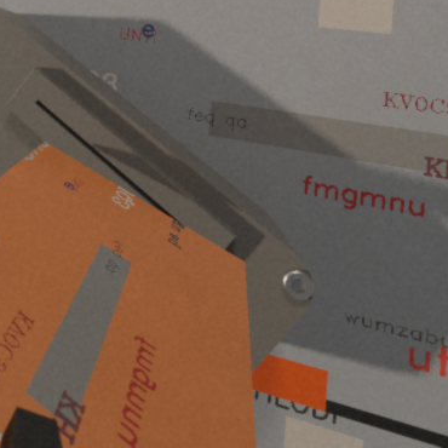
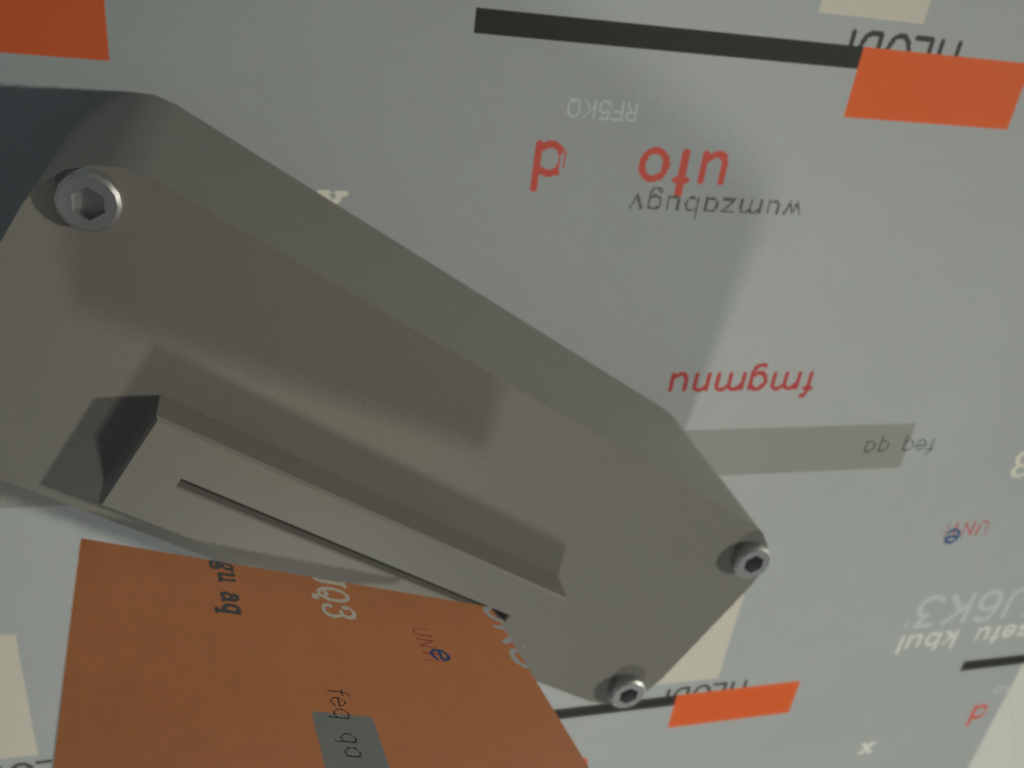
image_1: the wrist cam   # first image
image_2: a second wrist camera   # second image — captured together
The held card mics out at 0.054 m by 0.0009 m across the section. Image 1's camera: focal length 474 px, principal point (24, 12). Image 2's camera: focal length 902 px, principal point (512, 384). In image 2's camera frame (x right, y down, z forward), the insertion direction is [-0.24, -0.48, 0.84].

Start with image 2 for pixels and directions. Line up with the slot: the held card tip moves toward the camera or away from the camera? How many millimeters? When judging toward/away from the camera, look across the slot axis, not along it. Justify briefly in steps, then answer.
Image 2: tip at (306, 578), slot at (358, 557)
Image 1: tip at (136, 198), slot at (111, 166)
Let g be the gap along the axis, d the offset away from image 2's camera, and s the offset to the right in image 2
s ≈ -7.2 mm
In image 2 it looks 1.4 mm out along the axis: 0.65 g + 0.76 d + 0.03 s = 1.4
In image 1 it looks 3.4 mm out along the axis: 0.22 g - 0.86 d + 0.46 s = 3.4
Solving: g = 8.9 mm, d = -5.5 mm
=> 5.5 mm away
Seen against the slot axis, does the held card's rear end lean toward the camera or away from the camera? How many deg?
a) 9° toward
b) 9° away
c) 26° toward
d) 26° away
a
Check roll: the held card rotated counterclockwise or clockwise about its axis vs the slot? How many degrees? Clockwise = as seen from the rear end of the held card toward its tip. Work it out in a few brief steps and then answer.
Across its tip, its midline runs from (93, 542) to (480, 607)
Matched to the slot, that would run from (111, 503) to (463, 638)
So it's rolled about 12° counterclockwise
=> 12° counterclockwise
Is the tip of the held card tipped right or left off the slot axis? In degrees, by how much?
7° left
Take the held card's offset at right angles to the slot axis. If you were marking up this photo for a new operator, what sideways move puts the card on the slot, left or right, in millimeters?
Right, 7.2 mm
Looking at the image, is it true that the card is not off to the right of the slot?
Yes
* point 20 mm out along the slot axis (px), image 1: (102, 182)
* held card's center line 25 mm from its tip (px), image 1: (114, 246)
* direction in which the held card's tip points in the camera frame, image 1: [0.40, -0.03, 0.92]
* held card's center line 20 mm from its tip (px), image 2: (335, 674)
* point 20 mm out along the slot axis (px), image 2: (375, 663)
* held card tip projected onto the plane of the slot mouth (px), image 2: (302, 534)
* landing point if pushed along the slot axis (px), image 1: (138, 189)
